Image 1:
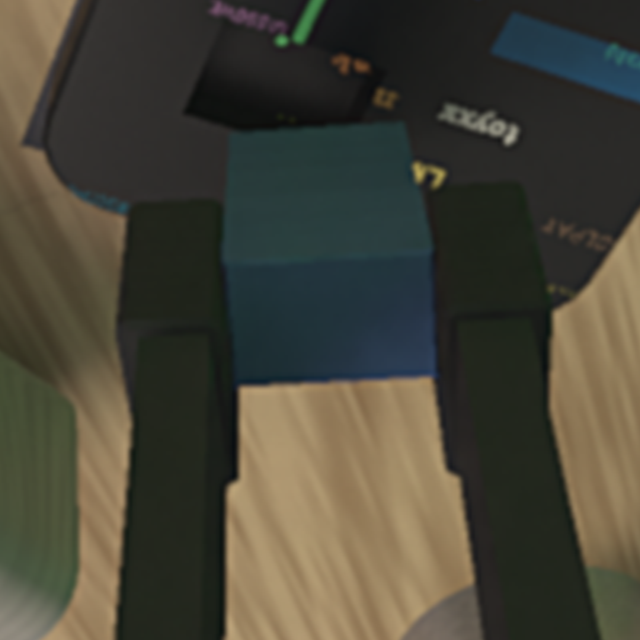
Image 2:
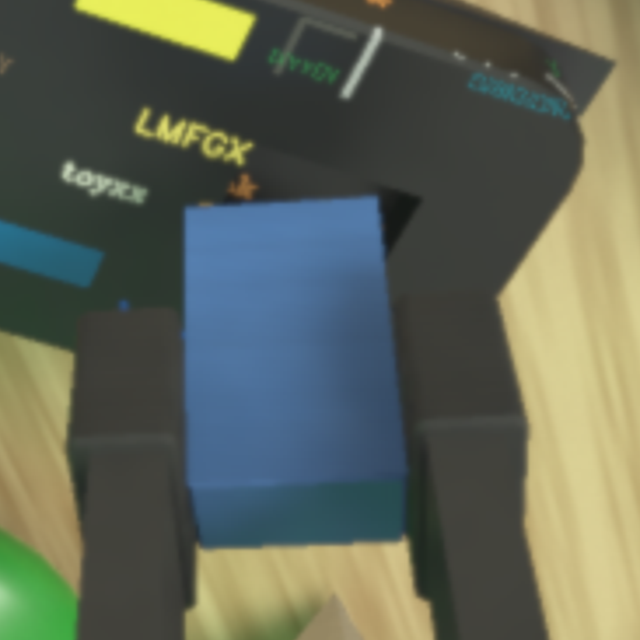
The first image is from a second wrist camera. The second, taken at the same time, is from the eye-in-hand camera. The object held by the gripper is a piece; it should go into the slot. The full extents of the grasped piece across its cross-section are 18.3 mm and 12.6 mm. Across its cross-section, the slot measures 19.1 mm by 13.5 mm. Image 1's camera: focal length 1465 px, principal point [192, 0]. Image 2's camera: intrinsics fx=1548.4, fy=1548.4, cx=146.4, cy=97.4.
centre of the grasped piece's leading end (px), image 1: [320, 181]
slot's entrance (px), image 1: [283, 92]
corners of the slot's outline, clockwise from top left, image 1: [224, 18], [388, 71], [339, 162], [181, 114]
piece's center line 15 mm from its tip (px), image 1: [325, 246]
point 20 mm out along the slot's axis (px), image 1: [290, 209]
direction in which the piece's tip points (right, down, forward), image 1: [0.05, -0.30, 0.95]
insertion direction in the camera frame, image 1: [0.02, -0.52, 0.85]
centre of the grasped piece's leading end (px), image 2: [282, 238]
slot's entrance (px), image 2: [313, 217]
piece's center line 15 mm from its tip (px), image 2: [290, 371]
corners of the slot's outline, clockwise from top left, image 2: [253, 143], [423, 198], [369, 288], [205, 237]
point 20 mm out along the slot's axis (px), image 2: [322, 353]
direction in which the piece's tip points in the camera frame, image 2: [0.01, -0.75, 0.66]
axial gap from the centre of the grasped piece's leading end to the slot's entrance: 9.3 mm
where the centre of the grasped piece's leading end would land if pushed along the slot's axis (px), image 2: [280, 180]
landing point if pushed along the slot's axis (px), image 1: [315, 129]

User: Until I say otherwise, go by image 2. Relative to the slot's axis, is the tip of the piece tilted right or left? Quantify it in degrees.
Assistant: 0°

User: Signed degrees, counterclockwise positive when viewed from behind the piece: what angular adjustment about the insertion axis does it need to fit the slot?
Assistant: -26

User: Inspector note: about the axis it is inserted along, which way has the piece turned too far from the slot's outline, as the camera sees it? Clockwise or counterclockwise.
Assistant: counterclockwise

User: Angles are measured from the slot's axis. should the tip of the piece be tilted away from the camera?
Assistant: yes

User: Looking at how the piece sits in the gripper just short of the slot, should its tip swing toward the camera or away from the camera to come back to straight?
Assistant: Its tip should swing 14° away from the camera.

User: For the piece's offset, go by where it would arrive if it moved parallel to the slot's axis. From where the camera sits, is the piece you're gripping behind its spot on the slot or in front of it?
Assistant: In front

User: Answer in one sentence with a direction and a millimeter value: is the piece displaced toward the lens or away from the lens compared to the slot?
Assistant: It is displaced 5.3 mm toward the lens.

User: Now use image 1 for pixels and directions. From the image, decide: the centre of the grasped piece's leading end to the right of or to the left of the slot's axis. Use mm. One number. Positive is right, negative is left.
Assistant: 3.2

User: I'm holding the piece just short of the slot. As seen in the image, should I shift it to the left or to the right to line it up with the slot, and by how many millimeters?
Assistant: To the left, 3.2 mm
